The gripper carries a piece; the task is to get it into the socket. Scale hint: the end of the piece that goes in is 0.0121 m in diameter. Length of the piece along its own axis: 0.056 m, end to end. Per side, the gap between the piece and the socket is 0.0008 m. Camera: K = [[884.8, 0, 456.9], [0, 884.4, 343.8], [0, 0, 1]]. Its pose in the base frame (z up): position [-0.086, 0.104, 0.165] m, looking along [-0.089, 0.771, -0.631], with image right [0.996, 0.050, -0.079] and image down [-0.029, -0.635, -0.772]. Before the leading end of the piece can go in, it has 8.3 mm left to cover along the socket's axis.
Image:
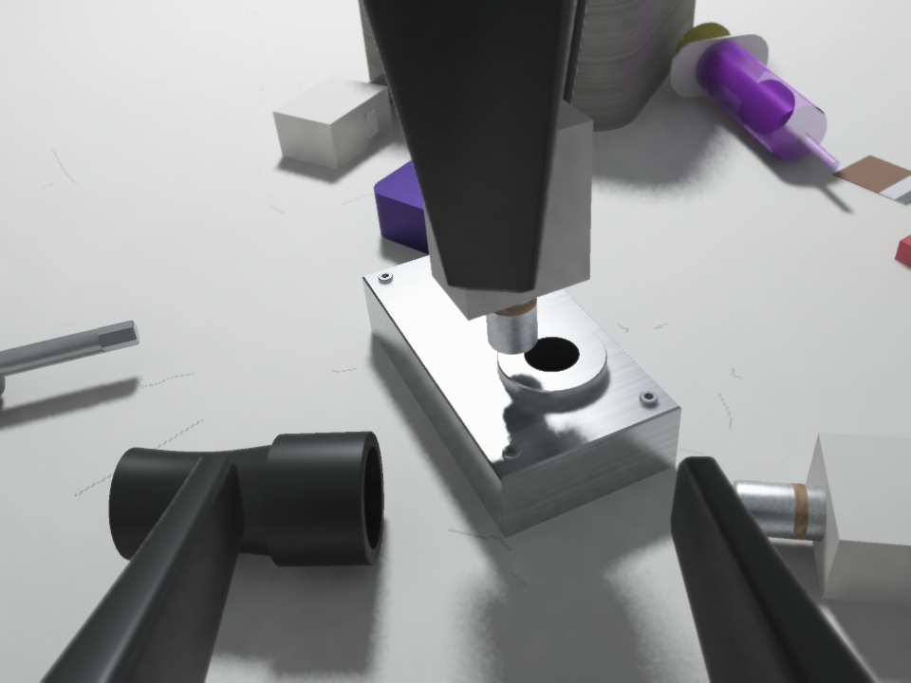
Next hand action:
Shift the piece 9 mm to the right and 4 mm away from the viewer. Then slide it straight in.
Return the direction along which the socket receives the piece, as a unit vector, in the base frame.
[0.00, 0.00, -1.00]
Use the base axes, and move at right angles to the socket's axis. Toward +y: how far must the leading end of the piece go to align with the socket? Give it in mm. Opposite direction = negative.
4
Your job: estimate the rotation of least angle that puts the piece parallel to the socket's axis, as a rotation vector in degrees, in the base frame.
[0, 0, 0]
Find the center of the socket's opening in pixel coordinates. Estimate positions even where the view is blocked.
(551, 354)
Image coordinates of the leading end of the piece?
(512, 339)
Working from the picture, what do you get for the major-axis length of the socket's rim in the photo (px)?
56 px
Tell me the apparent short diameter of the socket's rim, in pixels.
36 px
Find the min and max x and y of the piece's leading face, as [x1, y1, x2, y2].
[488, 324, 536, 354]
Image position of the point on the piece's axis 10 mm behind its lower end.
(511, 305)
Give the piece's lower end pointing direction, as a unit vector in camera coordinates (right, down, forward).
[0.08, 0.77, 0.63]
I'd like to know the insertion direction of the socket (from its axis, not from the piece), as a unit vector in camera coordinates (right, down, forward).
[0.08, 0.77, 0.63]
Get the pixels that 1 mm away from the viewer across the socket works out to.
2.6
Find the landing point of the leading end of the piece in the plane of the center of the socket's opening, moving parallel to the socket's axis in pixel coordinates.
(514, 366)
